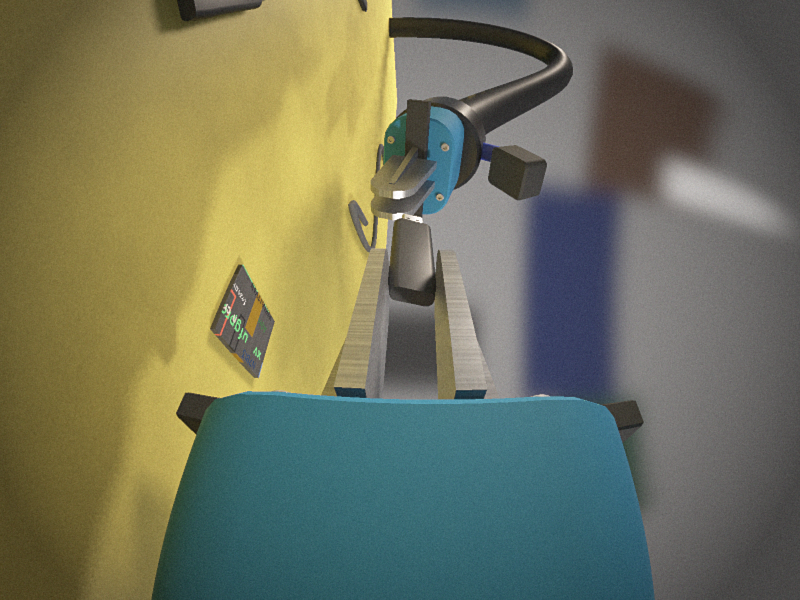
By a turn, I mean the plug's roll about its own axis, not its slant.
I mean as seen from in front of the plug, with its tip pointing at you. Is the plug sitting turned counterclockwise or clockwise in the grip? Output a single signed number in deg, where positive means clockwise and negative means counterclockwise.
-15
